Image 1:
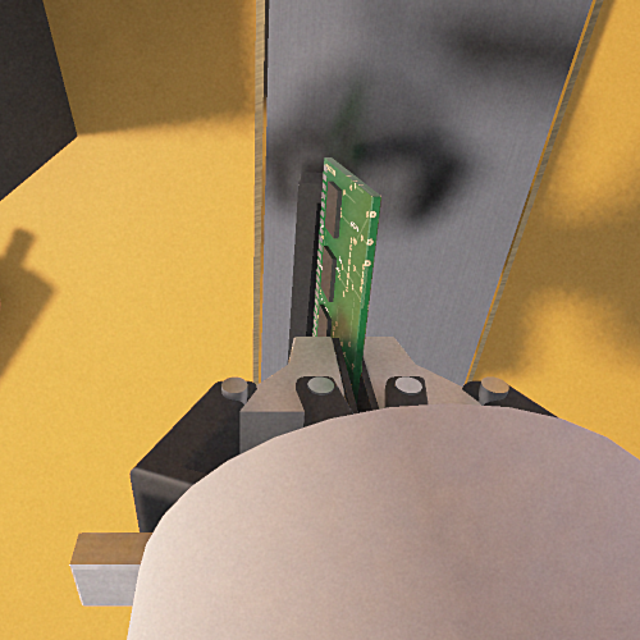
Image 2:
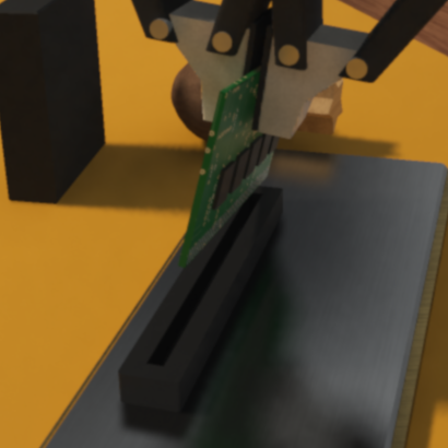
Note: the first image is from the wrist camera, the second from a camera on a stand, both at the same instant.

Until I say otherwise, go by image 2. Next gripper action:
Tilt the held circuit board's tail end 15° to the left and 7° toward the viewer, pivoting on its leading end. Move the held circuit board 4.2 mm to the left and 12.0 mm toward the viewer. Then guide it straight in.
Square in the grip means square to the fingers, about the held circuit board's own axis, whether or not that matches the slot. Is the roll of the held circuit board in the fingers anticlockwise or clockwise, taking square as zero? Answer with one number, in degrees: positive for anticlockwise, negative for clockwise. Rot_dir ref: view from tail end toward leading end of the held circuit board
0
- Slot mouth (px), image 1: (312, 342)
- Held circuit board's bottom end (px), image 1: (316, 321)
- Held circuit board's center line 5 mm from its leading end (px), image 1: (320, 330)
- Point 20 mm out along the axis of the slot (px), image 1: (308, 390)
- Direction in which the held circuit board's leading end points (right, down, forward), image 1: [-0.07, -0.47, 0.88]
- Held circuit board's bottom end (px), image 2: (229, 214)
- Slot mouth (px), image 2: (213, 266)
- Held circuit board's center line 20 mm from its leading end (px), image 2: (248, 138)
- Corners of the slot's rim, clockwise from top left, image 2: (249, 192), (262, 193), (163, 366), (146, 363)
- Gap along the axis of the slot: 7.5 mm
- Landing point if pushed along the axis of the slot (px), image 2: (229, 241)
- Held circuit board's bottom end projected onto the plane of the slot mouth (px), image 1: (317, 305)
